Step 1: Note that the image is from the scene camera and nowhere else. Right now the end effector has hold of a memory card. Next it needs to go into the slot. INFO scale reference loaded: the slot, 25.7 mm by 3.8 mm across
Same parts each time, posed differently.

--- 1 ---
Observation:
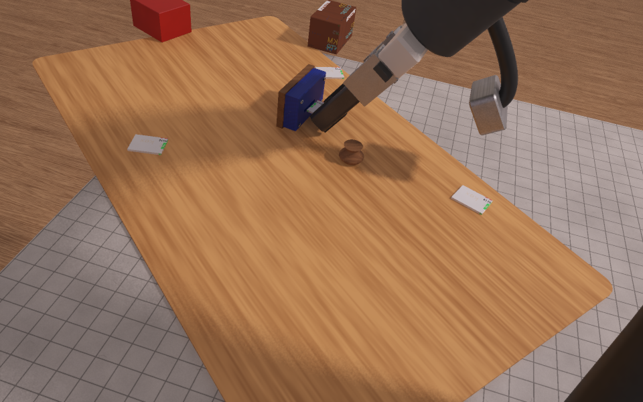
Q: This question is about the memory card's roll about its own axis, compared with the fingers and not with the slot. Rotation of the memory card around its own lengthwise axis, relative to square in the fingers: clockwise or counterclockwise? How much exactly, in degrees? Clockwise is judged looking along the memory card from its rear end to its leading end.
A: 0°
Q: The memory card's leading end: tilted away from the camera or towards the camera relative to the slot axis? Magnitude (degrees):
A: away, 3°
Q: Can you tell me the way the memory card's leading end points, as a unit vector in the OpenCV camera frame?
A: [-0.86, -0.41, 0.29]

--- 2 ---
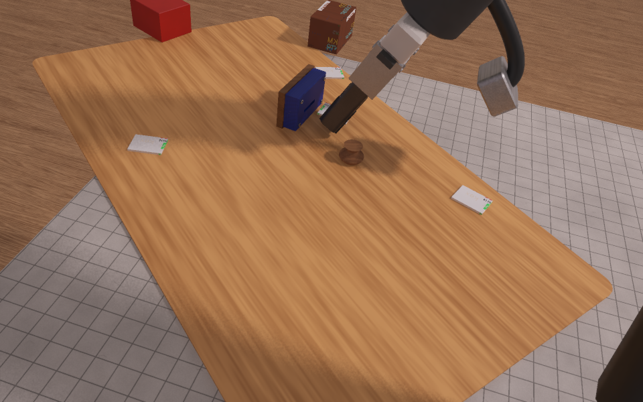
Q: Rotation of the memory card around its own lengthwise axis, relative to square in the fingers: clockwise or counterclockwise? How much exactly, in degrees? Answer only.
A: 0°
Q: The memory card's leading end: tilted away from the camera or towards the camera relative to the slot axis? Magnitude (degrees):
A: towards, 5°
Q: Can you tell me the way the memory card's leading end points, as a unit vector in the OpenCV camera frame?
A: [-0.92, -0.37, 0.16]

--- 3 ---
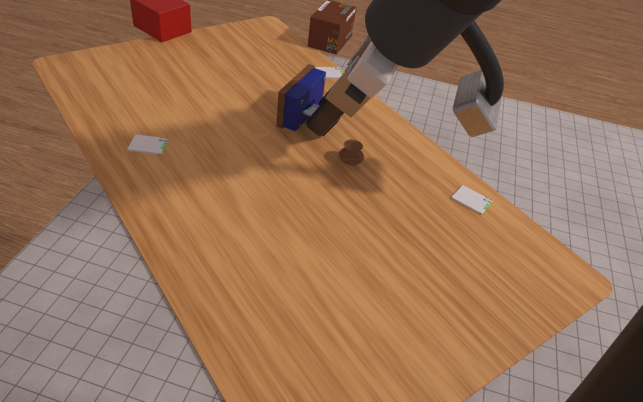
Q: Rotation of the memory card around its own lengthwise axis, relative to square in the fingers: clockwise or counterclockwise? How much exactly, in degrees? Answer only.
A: clockwise, 21°
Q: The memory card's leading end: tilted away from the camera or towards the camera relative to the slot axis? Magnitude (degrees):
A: away, 5°
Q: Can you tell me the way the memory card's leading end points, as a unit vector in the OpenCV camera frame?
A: [-0.86, -0.40, 0.32]

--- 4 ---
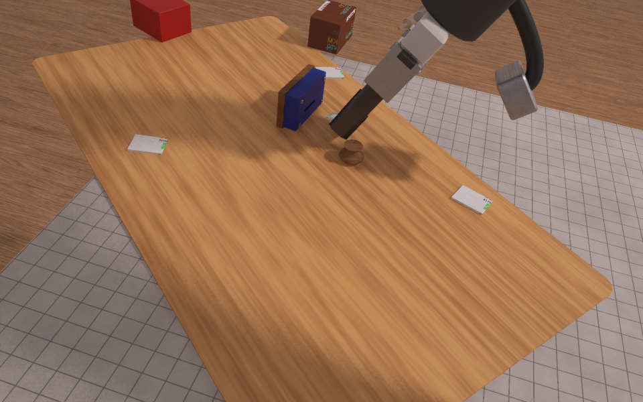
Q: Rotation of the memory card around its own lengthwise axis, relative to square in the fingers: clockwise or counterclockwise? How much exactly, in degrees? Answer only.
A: clockwise, 12°
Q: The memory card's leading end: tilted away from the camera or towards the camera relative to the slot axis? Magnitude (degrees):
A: towards, 2°
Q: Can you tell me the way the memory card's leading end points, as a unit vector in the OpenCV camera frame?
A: [-0.92, -0.33, 0.22]

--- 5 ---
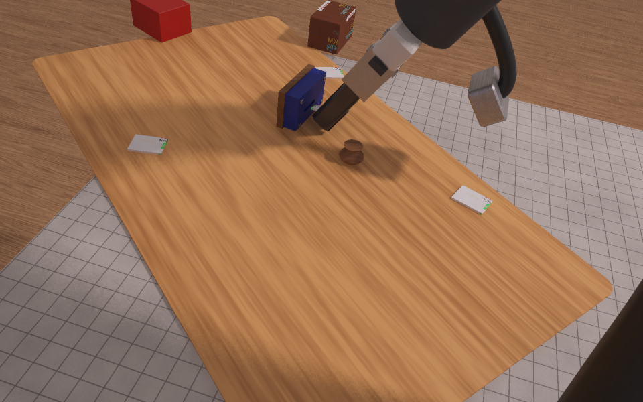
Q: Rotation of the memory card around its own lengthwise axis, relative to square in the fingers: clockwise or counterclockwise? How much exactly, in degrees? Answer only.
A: clockwise, 25°
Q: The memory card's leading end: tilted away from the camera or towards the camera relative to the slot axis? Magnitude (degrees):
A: towards, 9°
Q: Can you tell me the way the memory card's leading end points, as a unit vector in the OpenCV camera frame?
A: [-0.93, -0.34, 0.10]

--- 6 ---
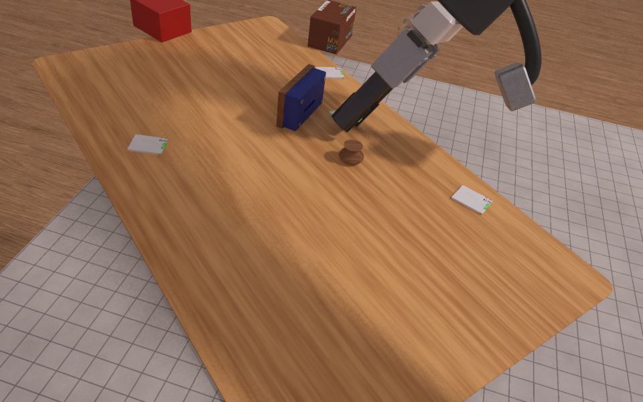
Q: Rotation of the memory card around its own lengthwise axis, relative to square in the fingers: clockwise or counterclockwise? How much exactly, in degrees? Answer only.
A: clockwise, 5°
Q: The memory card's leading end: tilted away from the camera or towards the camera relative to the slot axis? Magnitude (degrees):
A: towards, 6°
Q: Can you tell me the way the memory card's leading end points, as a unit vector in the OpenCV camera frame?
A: [-0.94, -0.29, 0.16]

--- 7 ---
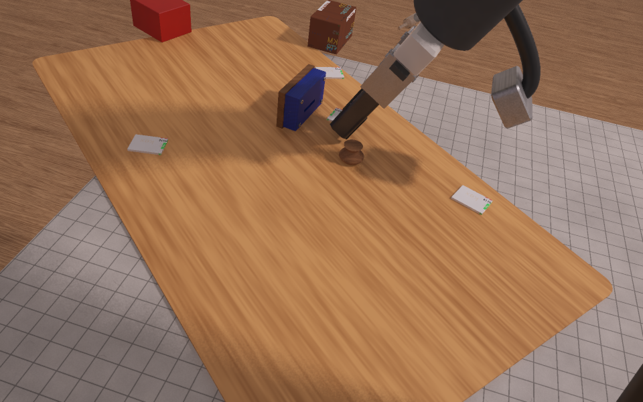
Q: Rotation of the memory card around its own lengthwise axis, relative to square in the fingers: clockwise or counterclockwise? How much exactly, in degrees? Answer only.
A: 0°
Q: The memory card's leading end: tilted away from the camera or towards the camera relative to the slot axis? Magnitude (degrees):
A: 0°
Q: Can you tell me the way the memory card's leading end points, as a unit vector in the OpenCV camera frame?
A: [-0.90, -0.36, 0.25]

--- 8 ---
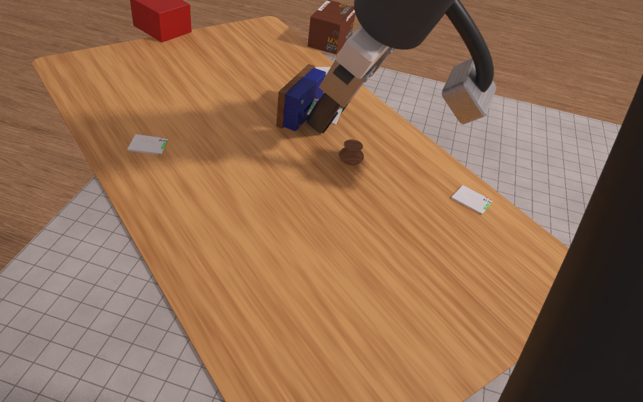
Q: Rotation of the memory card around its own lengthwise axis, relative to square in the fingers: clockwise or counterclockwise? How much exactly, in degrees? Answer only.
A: counterclockwise, 5°
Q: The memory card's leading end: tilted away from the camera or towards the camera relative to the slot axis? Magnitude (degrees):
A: towards, 9°
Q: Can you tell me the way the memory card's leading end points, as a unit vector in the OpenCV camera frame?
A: [-0.94, -0.34, 0.09]
